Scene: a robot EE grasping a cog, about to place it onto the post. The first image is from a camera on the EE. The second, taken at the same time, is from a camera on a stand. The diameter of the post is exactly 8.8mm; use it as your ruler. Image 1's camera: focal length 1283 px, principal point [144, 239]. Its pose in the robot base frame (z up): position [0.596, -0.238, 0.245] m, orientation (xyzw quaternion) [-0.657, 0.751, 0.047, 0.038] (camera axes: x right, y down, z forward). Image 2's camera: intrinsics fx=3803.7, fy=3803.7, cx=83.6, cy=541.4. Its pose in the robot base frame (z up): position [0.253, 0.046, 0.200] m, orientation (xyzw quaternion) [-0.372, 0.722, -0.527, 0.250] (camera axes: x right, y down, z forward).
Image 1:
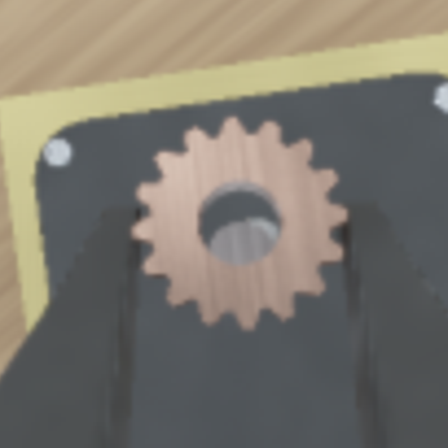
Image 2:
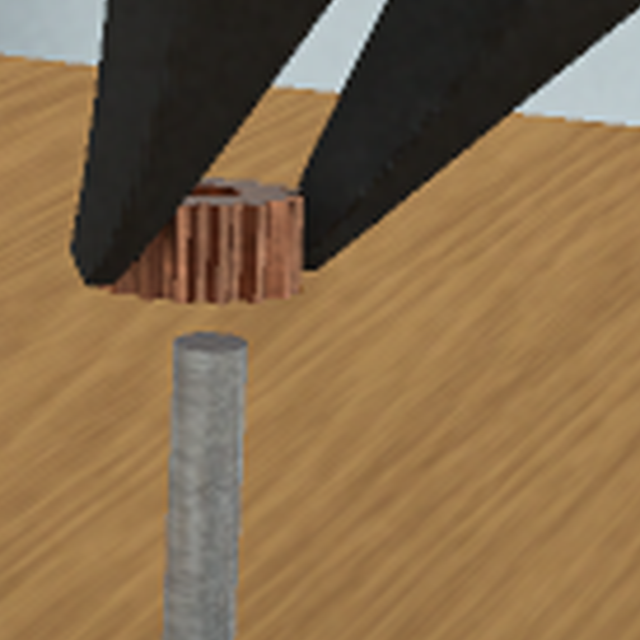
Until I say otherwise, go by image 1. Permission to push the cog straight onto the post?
No. Tilt the cog's back end 2° left and 5° toward the bottom of the picture, pivoting on its leading end. Move the cog 3.6 mm toward the bottom of the picture. Then slide it straight on.
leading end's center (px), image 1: [240, 229]
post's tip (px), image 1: [242, 255]
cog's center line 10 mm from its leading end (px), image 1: [239, 223]
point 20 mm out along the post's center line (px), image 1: [234, 261]
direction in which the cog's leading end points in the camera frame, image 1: [0.08, 0.06, 1.00]
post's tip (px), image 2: [211, 342]
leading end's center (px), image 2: [197, 286]
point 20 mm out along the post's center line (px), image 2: [218, 177]
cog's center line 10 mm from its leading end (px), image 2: [200, 203]
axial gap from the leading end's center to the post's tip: 5.9 mm
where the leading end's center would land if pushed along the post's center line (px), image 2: [196, 334]
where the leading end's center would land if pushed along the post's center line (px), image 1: [242, 228]

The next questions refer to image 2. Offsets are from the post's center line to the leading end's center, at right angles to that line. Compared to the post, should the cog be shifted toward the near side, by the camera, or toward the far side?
Toward the near side, 3.1 mm.

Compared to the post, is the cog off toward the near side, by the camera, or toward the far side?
Toward the far side, 3.1 mm.
